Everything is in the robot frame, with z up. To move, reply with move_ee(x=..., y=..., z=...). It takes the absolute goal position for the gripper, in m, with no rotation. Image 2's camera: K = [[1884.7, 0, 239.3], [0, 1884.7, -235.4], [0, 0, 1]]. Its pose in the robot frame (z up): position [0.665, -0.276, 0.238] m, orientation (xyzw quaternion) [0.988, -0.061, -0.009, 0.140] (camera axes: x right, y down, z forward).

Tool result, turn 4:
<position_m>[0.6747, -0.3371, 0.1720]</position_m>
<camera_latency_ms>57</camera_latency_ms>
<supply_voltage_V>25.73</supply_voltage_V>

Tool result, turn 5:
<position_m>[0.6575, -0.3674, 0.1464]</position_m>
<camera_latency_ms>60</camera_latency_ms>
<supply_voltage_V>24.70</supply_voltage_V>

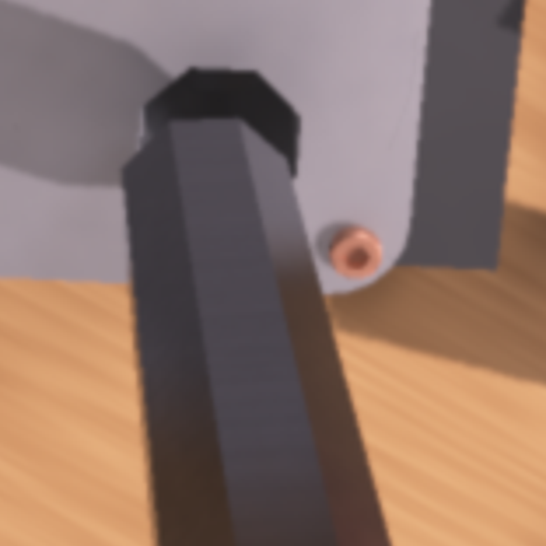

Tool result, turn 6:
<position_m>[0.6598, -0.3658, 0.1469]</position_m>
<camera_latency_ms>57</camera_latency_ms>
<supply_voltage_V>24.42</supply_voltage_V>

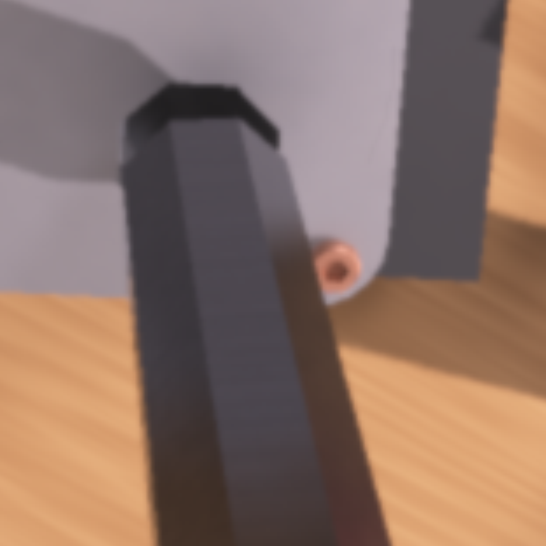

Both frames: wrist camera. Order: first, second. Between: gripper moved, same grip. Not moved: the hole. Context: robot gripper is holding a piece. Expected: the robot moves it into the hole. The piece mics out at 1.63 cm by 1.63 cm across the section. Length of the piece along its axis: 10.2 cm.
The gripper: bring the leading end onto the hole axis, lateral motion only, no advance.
move_ee(x=0.6589, y=-0.3669, z=0.1469)
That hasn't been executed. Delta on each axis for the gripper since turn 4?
[-0.0149, -0.0287, -0.0251]
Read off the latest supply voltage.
24.42 V
